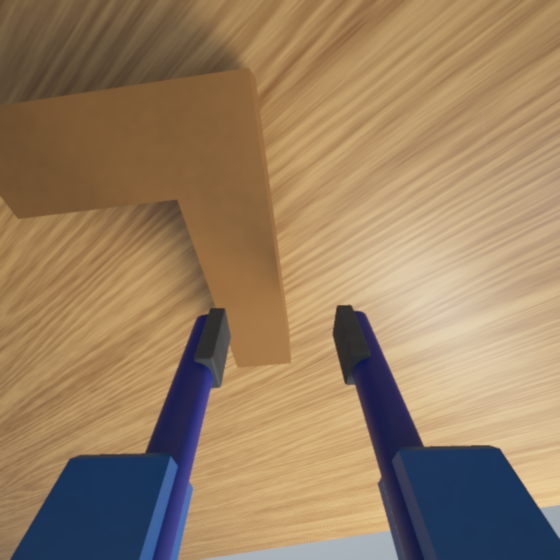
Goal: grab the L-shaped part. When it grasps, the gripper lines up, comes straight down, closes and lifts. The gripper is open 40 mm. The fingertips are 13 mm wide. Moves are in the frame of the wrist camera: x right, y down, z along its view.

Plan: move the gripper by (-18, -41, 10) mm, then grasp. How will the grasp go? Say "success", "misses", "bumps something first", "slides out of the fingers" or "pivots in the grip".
success

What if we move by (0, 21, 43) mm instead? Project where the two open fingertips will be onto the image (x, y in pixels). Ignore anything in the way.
(244, 347) and (316, 345)

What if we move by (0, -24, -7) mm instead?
(224, 256) and (338, 253)

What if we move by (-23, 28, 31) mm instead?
(195, 367) and (274, 365)

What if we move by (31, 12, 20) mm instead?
(305, 341) and (392, 339)
